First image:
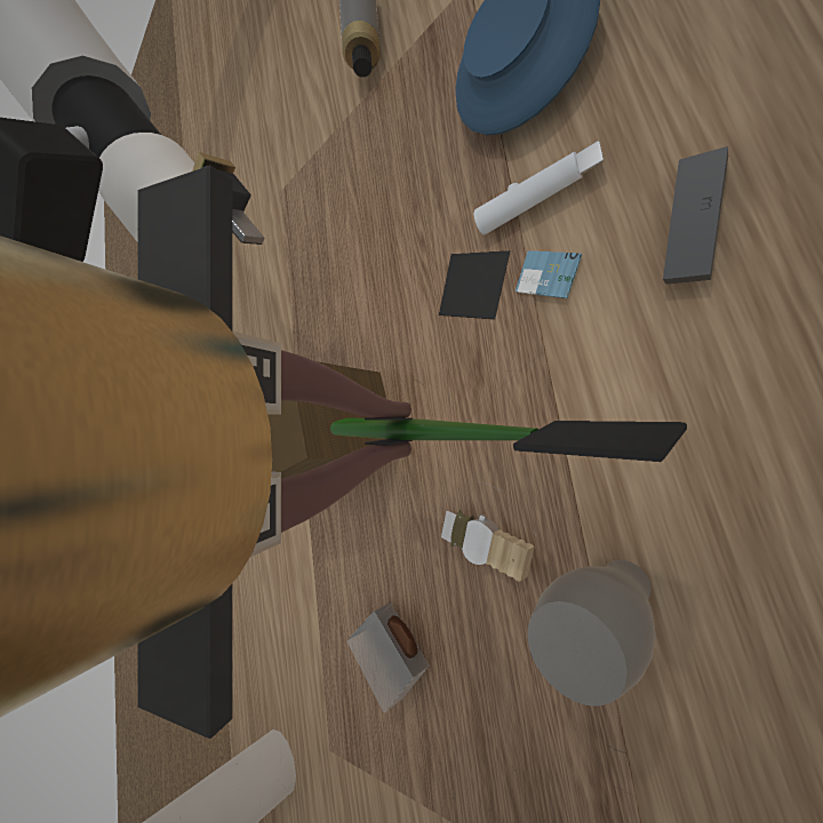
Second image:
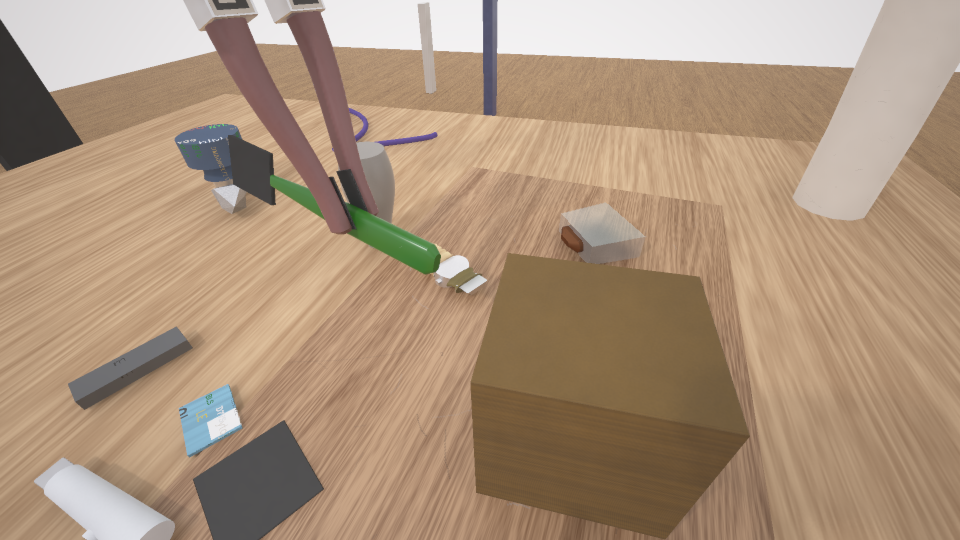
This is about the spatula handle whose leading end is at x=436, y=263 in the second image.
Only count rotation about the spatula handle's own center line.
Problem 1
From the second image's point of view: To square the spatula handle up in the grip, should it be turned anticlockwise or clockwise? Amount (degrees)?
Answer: 13.0° anticlockwise

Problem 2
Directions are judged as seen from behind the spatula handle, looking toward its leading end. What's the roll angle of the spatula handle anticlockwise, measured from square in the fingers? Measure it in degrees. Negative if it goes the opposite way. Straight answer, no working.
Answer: 13.0
